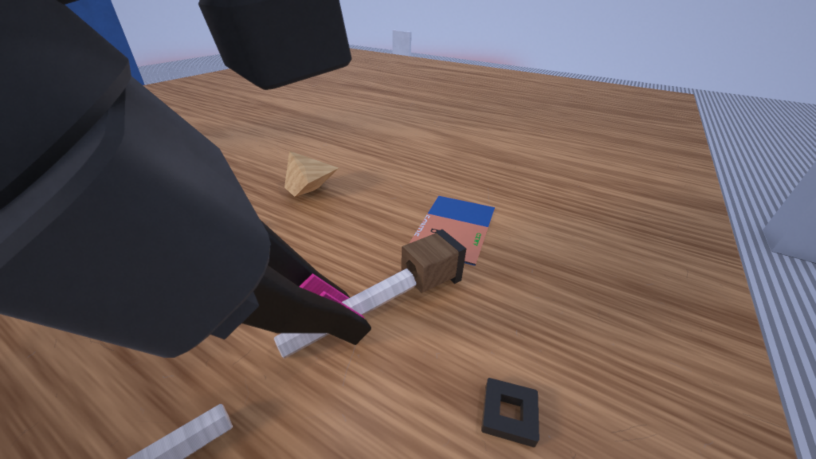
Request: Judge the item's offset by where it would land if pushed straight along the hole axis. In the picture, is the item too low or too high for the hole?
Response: It's too low in the picture.
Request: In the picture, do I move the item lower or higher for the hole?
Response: Move it higher in the picture.
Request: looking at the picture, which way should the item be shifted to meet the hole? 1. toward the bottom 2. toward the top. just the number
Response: 2
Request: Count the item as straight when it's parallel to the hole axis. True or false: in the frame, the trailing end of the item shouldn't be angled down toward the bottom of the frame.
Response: True
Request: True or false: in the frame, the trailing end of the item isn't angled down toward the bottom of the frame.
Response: False
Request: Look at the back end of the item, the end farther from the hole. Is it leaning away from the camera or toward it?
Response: Away
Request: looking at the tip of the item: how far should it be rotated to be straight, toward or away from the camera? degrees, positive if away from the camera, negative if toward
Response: +5°
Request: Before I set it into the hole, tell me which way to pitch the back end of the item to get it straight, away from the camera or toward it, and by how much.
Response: Toward the camera by 5°
